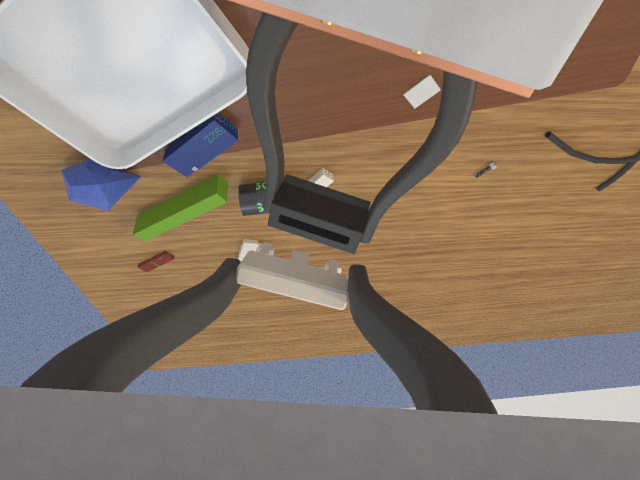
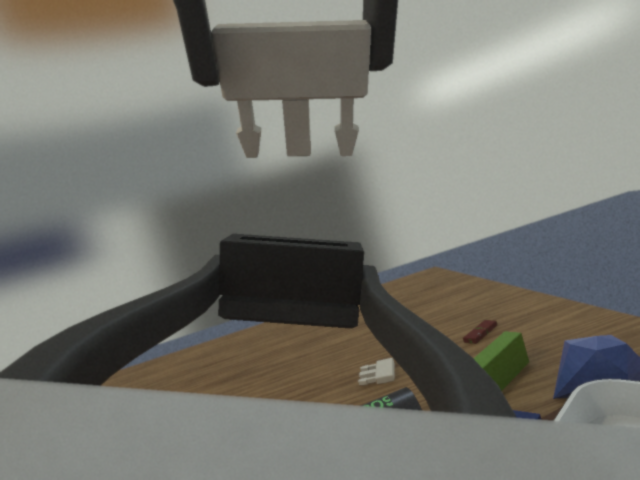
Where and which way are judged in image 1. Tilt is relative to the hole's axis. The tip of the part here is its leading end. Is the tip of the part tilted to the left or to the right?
The tip is tilted to the left.
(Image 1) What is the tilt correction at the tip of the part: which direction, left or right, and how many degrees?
Right, 2.4°
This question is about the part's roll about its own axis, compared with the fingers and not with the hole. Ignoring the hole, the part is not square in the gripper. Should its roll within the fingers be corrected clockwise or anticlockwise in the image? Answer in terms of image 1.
Anticlockwise
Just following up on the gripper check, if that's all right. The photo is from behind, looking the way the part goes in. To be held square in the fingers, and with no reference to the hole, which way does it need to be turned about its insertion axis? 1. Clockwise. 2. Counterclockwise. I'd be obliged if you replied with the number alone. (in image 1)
2
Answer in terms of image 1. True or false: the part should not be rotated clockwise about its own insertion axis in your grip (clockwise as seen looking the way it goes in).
True
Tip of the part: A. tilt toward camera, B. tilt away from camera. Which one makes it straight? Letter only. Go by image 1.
A
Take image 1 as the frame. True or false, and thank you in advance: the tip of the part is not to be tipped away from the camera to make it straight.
True
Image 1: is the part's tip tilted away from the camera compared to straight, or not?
yes
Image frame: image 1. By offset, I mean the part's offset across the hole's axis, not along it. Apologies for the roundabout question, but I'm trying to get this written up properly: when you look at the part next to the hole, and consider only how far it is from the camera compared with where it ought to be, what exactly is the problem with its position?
It's too close to the camera
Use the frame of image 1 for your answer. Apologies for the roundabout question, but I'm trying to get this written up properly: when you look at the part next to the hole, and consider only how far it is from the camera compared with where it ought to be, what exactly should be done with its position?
Move it farther from the camera
